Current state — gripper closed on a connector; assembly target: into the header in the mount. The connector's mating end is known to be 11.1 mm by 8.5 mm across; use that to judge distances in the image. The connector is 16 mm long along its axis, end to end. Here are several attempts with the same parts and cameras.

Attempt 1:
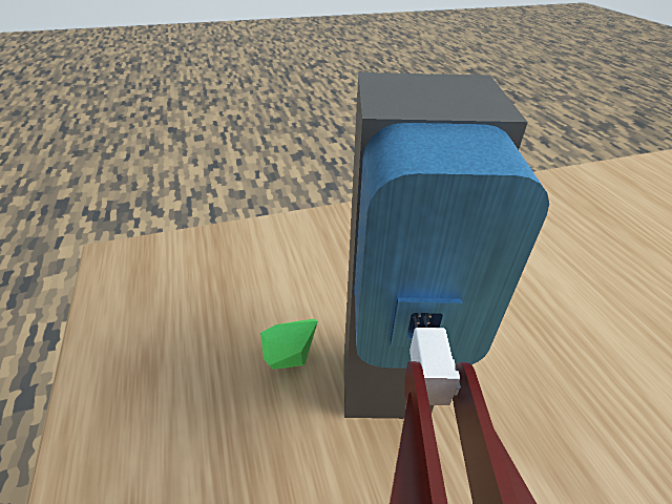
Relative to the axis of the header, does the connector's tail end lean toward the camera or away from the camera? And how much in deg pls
0°

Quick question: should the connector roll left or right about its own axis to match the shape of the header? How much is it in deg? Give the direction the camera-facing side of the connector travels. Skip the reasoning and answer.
0°

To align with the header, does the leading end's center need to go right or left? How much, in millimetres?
0.0 mm

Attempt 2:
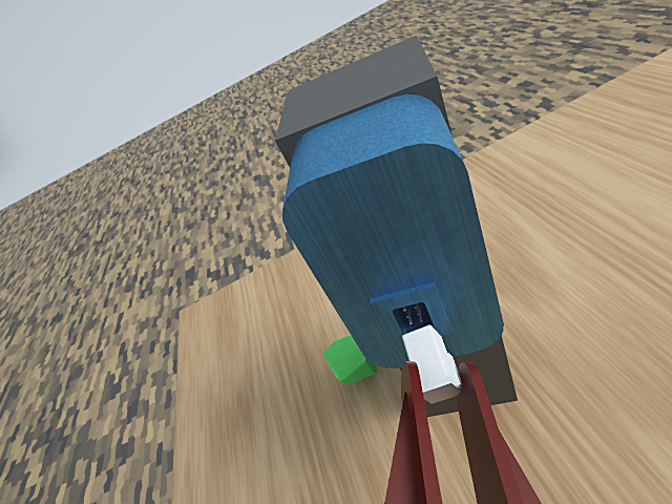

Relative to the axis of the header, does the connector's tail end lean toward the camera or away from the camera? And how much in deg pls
15° away

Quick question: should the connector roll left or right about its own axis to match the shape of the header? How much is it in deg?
7° right

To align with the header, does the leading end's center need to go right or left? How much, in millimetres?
1.5 mm left

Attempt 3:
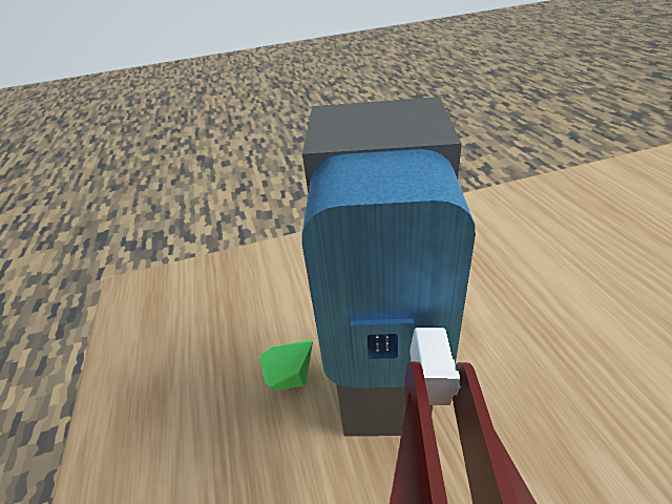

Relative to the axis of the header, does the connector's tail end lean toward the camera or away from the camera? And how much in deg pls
2° away

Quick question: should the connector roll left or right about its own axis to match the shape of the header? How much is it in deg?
6° left

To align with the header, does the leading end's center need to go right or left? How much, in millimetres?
12.8 mm left

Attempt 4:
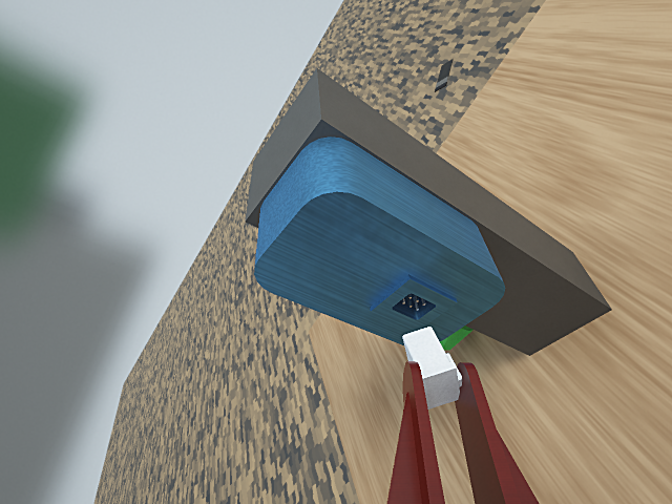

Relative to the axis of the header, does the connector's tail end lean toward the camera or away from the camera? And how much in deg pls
10° toward

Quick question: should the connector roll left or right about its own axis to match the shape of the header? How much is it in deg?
40° left

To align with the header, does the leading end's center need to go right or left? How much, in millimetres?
1.0 mm right

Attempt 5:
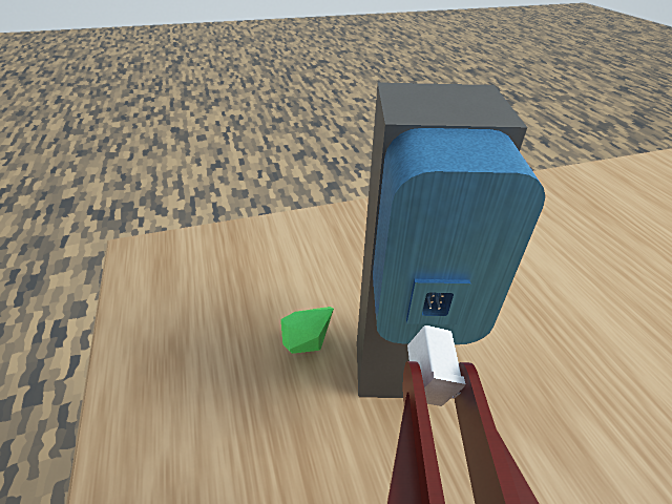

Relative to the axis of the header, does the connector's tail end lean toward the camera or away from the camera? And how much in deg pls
3° away

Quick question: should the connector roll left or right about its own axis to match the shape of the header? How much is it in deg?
18° left

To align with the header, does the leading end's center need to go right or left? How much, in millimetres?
4.6 mm right

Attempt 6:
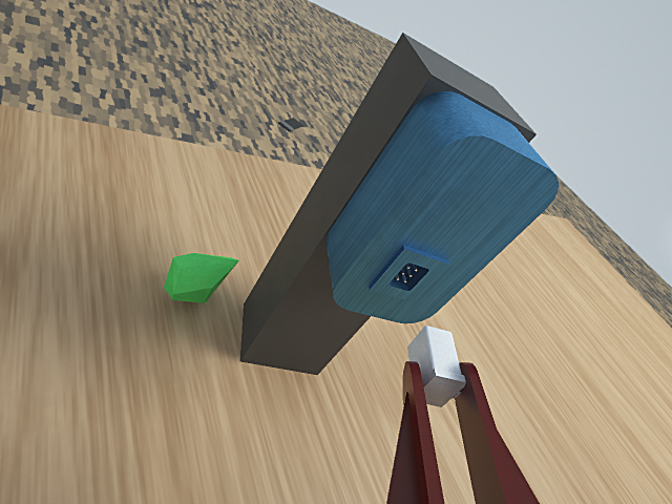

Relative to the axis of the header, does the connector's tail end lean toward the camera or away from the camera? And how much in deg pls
6° toward

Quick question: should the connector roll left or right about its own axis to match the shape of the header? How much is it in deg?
7° right

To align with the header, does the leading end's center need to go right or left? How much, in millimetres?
0.1 mm left

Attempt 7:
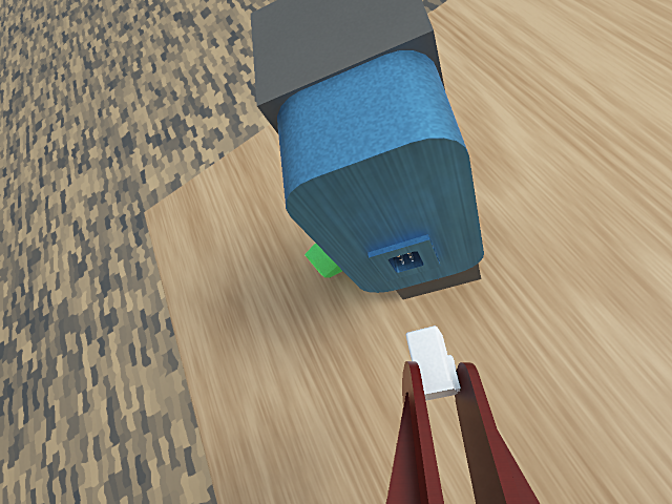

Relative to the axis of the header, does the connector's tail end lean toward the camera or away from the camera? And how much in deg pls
0°

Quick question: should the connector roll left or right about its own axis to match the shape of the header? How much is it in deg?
0°

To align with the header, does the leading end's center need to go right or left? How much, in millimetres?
0.1 mm left

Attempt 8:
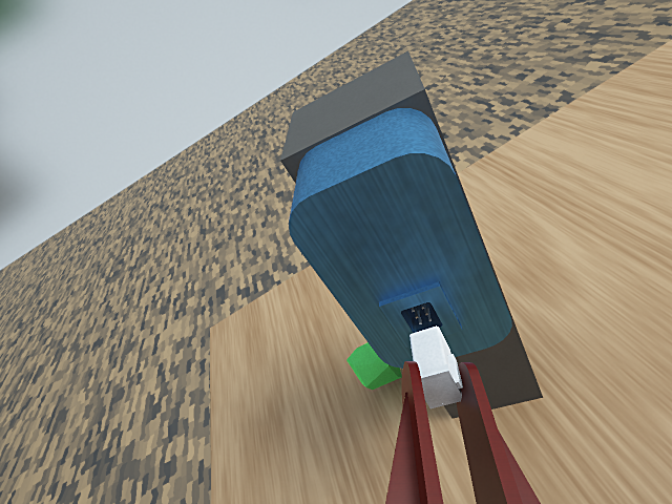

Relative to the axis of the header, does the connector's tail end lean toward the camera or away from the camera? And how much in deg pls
5° toward

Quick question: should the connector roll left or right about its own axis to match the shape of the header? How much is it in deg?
1° left

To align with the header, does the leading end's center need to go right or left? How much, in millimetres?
1.0 mm left
